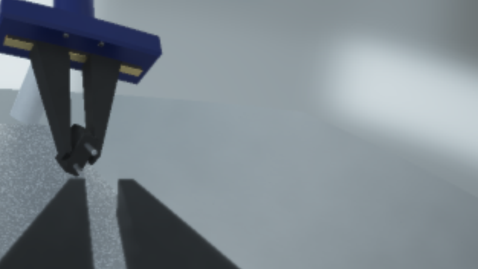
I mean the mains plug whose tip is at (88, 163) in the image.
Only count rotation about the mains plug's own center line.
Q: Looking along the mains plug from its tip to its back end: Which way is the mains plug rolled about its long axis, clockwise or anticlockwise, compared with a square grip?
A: clockwise
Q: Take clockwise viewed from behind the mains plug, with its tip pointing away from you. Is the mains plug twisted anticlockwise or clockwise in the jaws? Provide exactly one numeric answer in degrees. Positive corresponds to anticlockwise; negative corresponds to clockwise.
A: 14
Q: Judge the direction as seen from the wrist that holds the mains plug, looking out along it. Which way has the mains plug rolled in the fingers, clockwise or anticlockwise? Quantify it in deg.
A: anticlockwise, 14°
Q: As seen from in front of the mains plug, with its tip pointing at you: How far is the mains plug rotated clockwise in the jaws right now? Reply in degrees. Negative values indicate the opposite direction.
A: 14
